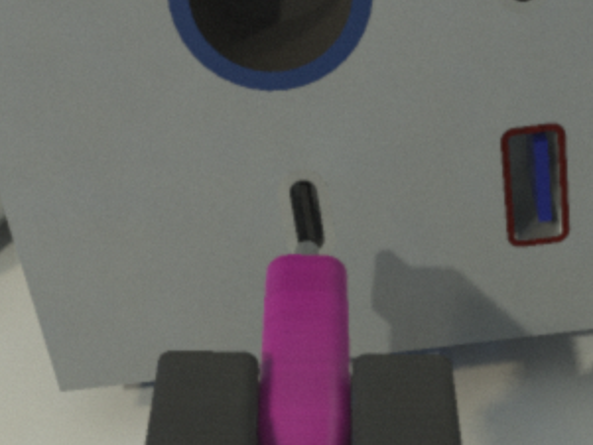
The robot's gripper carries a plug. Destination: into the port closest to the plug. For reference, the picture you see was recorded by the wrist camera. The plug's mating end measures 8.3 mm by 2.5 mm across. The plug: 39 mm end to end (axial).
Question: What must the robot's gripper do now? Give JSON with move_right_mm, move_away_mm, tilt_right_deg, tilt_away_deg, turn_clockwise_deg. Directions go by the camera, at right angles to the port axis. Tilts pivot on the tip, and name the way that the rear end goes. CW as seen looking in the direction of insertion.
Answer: {"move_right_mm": 0.0, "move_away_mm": 0.1, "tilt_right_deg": 0, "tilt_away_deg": 0, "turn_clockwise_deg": -9}

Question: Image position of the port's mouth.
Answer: (307,216)

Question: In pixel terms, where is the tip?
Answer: (306,275)

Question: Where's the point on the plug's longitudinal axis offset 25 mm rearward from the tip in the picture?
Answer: (304,419)

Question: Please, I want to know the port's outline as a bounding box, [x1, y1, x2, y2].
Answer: [289, 179, 324, 251]

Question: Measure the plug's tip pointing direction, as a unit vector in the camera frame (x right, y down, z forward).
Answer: [0.00, -0.62, 0.79]

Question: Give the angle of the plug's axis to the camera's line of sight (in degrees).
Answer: 31°

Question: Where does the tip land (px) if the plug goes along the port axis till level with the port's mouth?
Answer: (307,215)

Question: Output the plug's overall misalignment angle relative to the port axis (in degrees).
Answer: 0°

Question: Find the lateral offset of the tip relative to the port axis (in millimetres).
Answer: 0.1 mm
